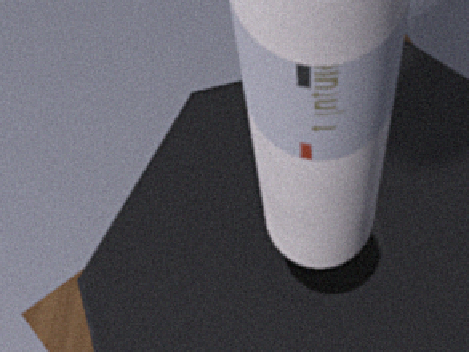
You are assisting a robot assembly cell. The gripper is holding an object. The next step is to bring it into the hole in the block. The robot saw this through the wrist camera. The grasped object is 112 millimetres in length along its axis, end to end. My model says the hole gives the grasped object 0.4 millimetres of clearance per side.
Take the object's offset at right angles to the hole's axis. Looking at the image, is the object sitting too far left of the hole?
Yes
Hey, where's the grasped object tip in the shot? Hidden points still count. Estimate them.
[319, 215]
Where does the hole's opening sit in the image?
[332, 243]
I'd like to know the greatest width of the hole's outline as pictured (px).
102 px
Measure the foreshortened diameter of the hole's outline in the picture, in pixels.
100 px
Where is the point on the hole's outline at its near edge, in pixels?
[331, 294]
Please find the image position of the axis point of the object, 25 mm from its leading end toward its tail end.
[319, 167]
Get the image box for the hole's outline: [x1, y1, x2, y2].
[282, 193, 383, 294]
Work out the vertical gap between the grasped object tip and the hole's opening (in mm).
18 mm
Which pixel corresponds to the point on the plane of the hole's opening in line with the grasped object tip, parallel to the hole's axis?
[319, 243]
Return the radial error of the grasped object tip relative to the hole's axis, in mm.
3 mm
